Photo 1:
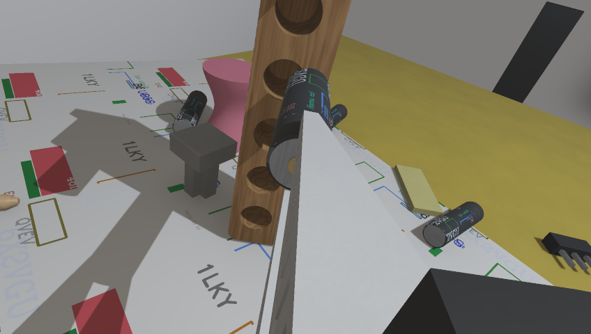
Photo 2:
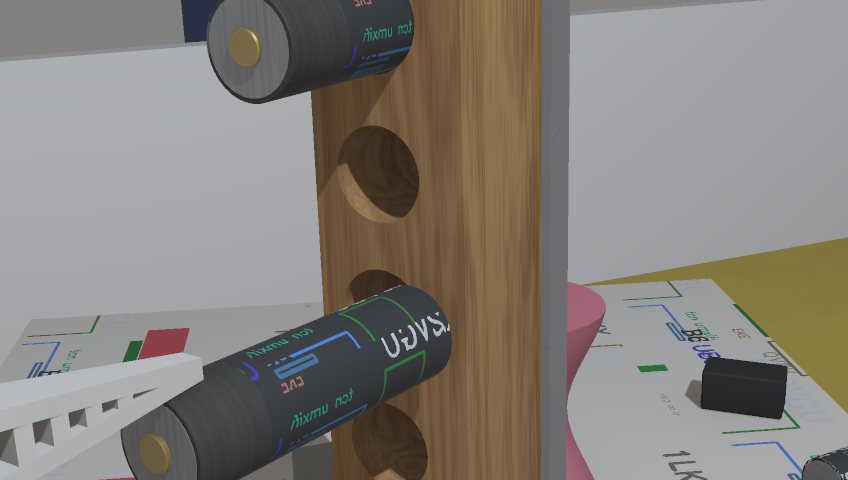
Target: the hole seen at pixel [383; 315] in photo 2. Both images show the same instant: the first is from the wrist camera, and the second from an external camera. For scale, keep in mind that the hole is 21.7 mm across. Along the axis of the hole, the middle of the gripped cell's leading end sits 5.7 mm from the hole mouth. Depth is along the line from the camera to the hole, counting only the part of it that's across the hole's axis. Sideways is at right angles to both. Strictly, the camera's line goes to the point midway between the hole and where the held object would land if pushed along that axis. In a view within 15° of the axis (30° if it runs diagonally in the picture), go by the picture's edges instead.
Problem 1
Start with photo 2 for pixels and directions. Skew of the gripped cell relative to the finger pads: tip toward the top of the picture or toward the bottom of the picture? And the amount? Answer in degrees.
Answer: 2° down

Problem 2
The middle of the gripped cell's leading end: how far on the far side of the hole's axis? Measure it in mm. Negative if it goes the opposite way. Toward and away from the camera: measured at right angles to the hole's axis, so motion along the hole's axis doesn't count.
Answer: -10

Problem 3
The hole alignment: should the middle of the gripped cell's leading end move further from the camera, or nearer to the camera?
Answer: Further

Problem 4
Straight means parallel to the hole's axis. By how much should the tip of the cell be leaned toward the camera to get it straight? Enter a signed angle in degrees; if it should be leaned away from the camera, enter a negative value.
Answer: -3°
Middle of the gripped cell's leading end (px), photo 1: (308, 89)
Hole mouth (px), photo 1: (284, 80)
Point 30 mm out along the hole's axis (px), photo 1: (282, 106)
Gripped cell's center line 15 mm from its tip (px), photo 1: (306, 100)
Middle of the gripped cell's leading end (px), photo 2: (413, 331)
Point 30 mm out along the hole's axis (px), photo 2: (299, 362)
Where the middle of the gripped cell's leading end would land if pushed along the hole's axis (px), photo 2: (428, 323)
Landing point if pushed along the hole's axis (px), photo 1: (307, 84)

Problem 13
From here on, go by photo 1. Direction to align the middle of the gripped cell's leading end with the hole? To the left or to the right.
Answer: Left
